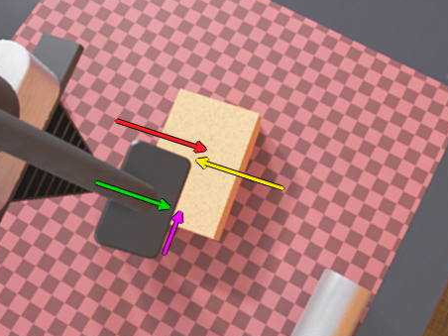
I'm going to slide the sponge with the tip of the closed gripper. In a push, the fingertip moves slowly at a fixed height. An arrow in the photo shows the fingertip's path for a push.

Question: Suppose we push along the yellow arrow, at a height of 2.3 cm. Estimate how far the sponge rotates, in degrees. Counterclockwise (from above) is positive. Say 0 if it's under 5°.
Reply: 0
